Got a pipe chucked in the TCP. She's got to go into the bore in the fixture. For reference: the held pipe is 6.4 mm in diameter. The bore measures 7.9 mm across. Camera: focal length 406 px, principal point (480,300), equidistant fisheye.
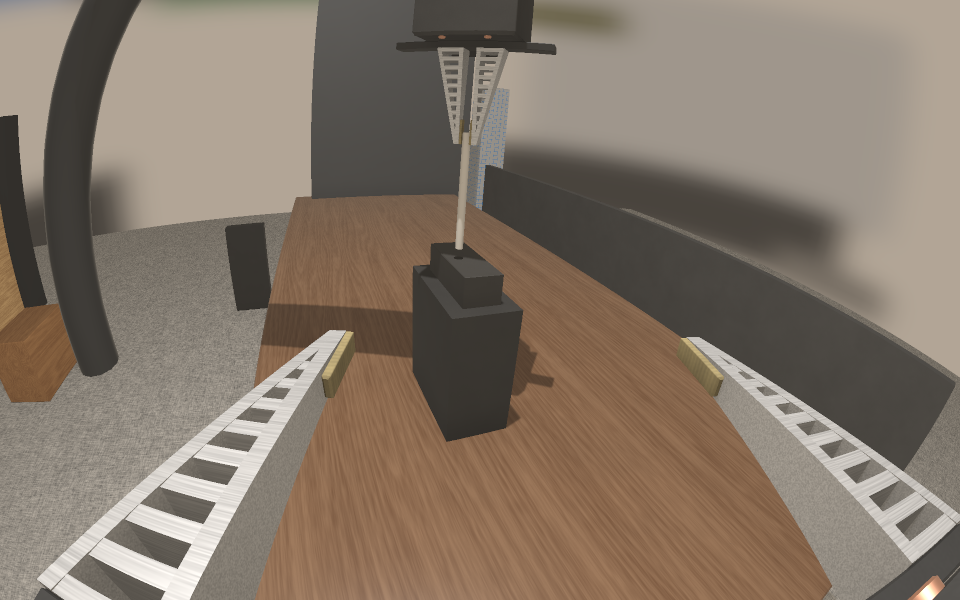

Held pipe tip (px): (459,248)
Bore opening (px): (458,257)
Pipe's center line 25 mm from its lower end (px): (460,218)
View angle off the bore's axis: 71°
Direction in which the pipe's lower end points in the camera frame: [-0.08, 0.91, 0.41]
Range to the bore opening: 33.6 cm
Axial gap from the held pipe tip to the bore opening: 8.2 mm
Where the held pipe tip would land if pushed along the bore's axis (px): (458,257)
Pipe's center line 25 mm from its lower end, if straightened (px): (460,218)
